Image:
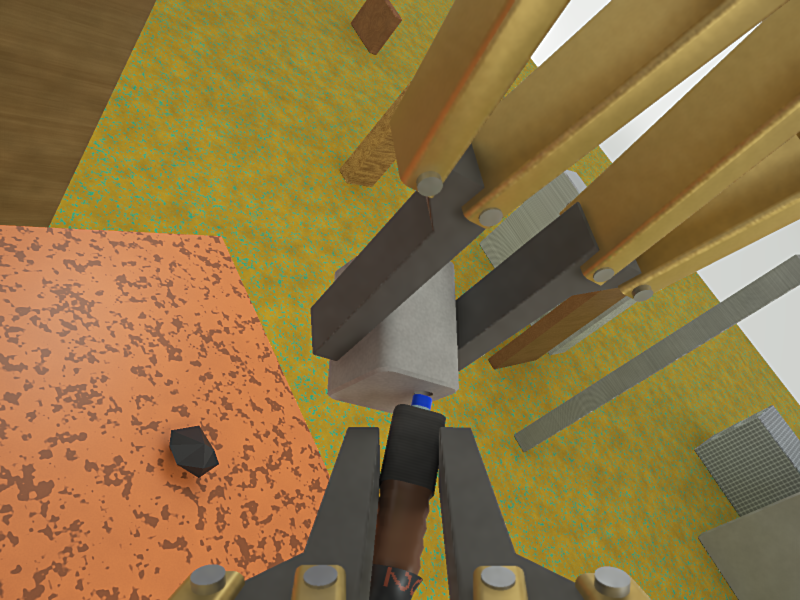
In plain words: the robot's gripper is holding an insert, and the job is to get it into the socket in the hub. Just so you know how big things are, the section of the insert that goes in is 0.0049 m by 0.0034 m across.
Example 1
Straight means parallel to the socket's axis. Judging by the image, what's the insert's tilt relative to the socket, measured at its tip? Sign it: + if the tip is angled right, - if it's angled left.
9.9°
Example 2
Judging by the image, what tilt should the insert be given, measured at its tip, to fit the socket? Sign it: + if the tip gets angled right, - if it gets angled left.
-9.9°
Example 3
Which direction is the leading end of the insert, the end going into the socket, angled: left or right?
right
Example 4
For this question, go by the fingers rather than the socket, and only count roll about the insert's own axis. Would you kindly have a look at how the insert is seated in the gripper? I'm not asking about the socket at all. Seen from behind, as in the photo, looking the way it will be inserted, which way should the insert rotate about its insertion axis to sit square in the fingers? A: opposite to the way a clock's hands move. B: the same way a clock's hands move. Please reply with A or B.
A
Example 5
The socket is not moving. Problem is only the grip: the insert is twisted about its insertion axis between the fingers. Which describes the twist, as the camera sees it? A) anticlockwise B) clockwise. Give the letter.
B
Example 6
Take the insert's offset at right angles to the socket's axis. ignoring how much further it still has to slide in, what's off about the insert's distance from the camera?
it's too close
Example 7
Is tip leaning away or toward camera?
away
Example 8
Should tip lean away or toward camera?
toward
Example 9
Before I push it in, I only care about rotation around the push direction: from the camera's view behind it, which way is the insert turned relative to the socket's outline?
Counterclockwise
